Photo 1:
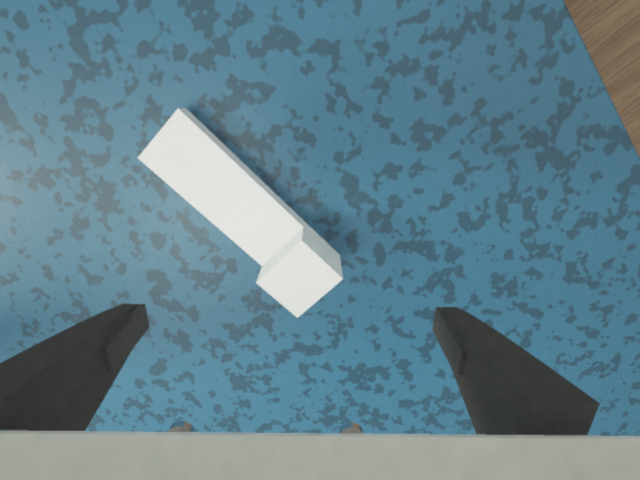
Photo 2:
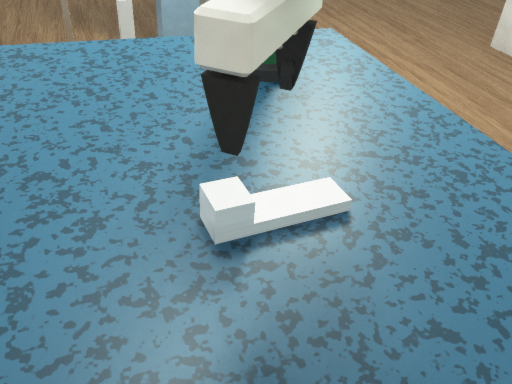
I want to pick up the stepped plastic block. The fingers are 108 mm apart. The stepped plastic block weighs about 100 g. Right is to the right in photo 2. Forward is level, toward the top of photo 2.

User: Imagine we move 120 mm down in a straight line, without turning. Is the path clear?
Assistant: No.
